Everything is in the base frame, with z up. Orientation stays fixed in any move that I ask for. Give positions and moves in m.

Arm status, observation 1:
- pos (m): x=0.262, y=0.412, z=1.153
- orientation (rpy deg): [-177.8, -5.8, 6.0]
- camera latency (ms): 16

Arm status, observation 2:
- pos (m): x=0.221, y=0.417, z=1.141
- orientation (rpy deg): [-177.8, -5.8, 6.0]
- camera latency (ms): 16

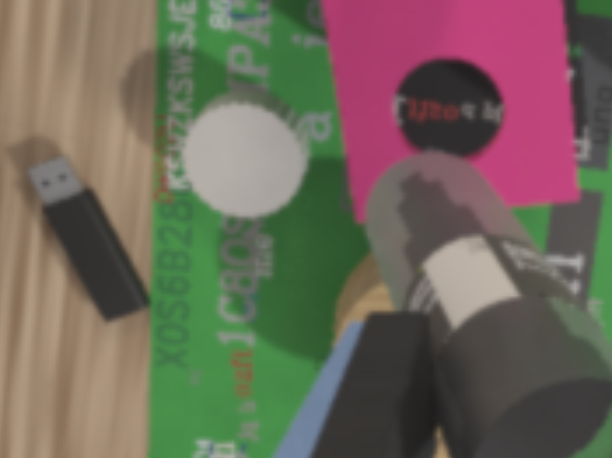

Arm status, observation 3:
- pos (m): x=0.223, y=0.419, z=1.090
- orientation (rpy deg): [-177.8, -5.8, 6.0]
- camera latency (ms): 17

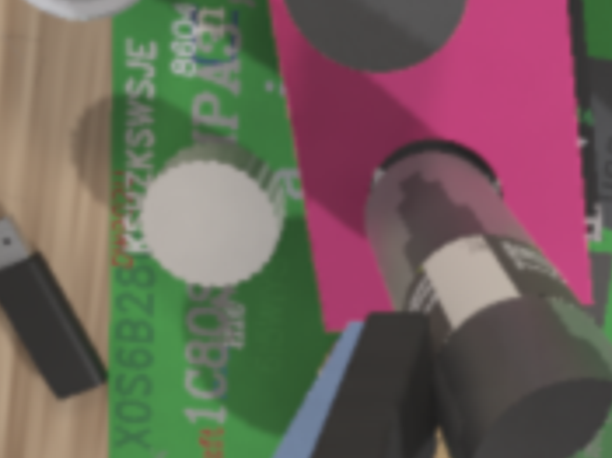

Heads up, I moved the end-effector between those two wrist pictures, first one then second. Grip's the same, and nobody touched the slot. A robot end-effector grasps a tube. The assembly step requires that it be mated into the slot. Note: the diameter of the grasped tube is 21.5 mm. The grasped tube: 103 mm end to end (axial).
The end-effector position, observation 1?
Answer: x=0.262, y=0.412, z=1.153
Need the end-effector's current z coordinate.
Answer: 1.090 m
